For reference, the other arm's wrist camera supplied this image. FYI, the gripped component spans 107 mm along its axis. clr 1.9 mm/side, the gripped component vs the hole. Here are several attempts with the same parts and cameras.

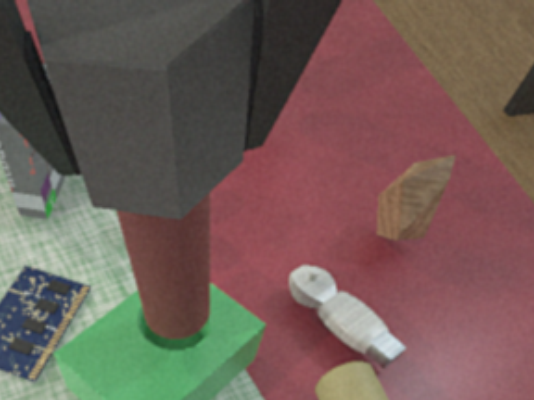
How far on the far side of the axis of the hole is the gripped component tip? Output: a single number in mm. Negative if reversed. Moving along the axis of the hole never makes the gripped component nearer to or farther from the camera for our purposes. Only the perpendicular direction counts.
-5.9
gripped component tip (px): x=177, y=309
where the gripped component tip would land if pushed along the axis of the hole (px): x=176, y=329

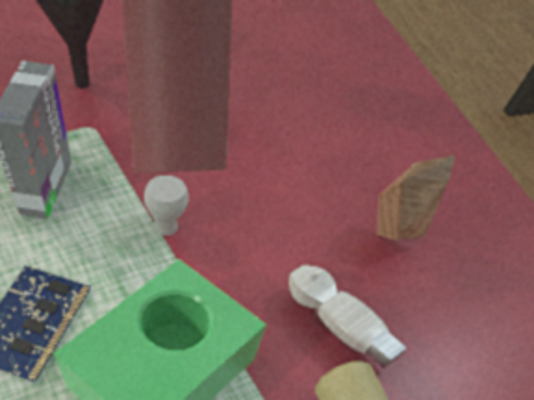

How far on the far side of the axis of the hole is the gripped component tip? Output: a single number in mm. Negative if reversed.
-2.6
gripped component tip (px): x=180, y=171
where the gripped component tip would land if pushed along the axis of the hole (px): x=173, y=323

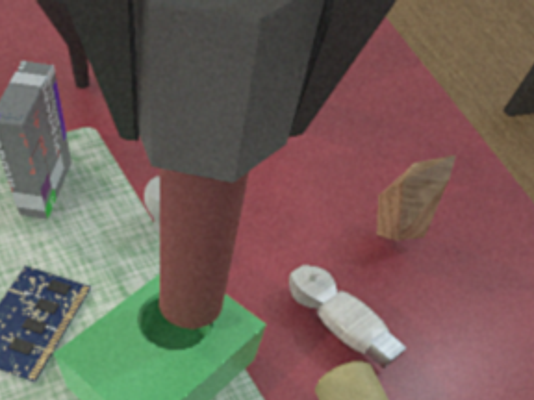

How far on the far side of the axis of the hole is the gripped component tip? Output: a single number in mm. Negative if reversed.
+3.6
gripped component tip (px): x=191, y=302
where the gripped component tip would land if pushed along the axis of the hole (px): x=189, y=314
